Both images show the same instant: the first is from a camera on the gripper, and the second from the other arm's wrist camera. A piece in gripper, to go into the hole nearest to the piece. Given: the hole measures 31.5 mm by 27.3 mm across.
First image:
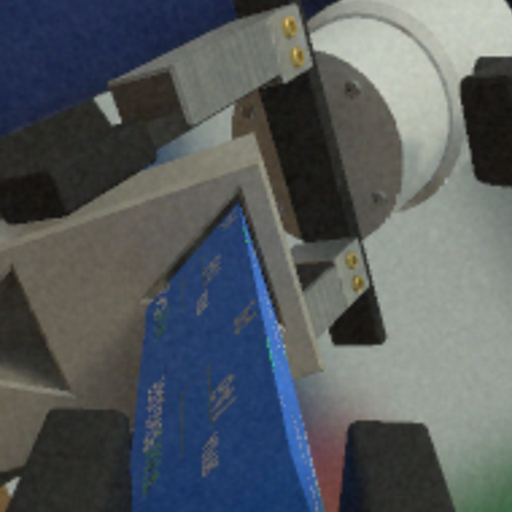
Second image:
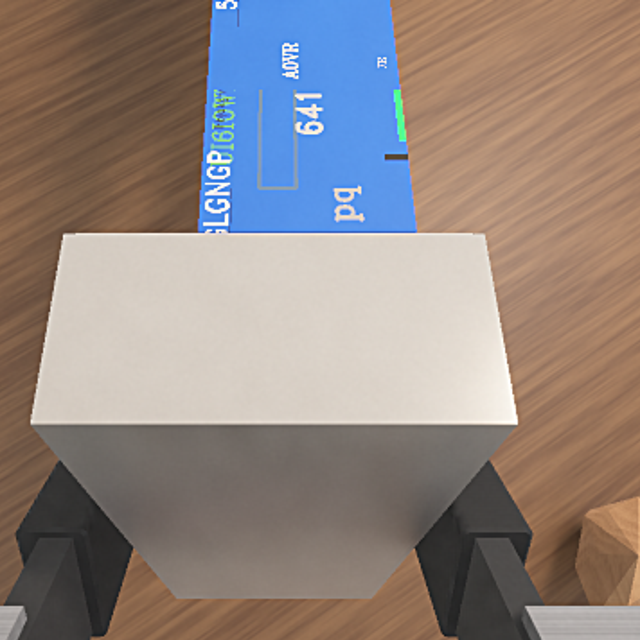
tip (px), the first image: (222, 282)
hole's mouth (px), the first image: (221, 274)
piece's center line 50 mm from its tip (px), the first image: (232, 374)
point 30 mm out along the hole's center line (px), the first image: (226, 321)
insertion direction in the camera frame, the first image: [-0.07, -0.52, 0.85]
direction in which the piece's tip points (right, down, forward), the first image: [-0.07, -0.52, 0.85]
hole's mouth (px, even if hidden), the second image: (305, 306)
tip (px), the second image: (304, 274)
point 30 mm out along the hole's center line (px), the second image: (301, 159)
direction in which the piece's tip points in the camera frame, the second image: [0.00, 0.92, -0.39]
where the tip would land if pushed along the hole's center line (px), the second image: (305, 306)
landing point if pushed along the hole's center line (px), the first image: (221, 274)
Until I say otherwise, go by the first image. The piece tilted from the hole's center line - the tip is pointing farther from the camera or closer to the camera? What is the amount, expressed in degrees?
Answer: 0°
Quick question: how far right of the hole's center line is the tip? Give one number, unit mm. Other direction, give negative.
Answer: -0.1
